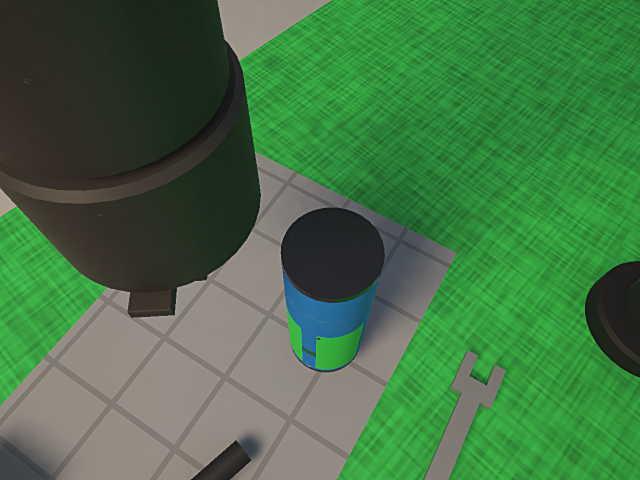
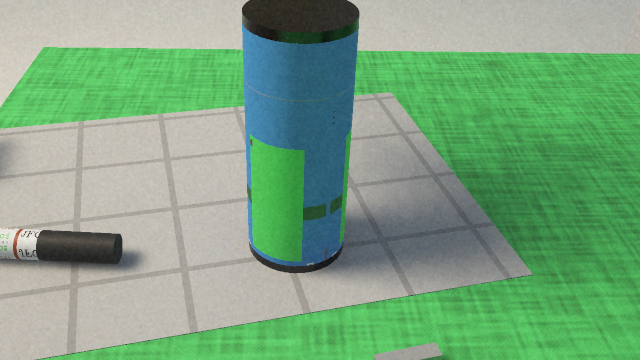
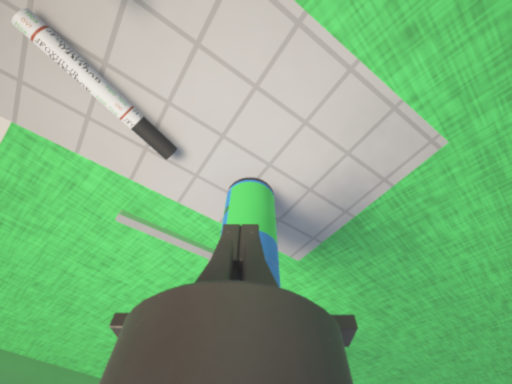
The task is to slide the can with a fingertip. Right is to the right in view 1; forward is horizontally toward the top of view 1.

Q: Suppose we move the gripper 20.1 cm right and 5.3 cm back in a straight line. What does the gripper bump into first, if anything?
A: The can
